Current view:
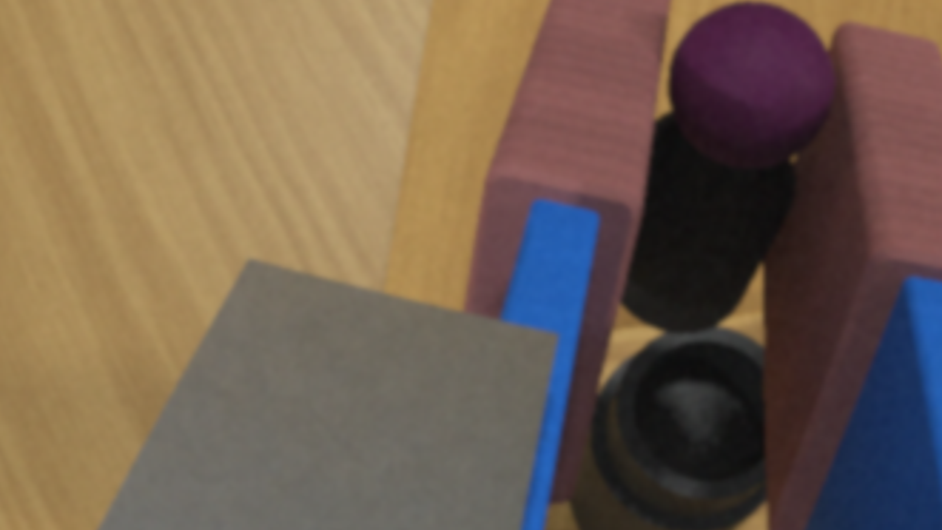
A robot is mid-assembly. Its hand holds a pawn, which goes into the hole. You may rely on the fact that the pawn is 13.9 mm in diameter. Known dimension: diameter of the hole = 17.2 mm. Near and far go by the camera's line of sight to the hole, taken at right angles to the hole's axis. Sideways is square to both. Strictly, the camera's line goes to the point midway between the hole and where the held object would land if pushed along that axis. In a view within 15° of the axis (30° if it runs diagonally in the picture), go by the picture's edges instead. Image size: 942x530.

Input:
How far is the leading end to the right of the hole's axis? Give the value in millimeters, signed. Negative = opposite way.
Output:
-10

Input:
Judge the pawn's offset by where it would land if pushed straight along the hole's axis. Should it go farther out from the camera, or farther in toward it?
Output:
Farther in toward the camera, 2 mm.

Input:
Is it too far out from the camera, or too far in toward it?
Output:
Too far out from the camera, 2 mm.

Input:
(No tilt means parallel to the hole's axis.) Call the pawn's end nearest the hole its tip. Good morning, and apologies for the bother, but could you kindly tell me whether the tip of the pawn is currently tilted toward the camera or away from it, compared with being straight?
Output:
Toward

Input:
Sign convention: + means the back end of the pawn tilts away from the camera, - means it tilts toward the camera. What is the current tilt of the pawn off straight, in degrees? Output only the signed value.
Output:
+4

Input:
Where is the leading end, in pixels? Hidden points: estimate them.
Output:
(677, 269)

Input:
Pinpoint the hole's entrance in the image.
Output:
(707, 410)

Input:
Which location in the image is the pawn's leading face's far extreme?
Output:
(705, 218)

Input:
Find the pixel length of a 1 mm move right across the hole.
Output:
8.6

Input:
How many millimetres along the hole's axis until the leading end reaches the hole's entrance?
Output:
28 mm

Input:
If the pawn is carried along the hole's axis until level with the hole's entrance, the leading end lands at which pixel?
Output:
(642, 354)
